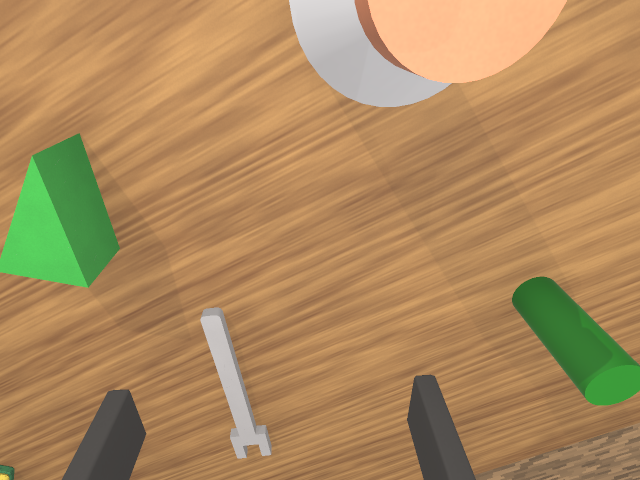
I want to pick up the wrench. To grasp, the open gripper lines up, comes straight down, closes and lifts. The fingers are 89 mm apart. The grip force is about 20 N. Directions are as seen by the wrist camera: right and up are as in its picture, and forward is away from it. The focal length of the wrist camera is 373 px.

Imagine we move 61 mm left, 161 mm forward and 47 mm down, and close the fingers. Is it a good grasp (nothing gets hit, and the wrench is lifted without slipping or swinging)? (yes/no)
yes
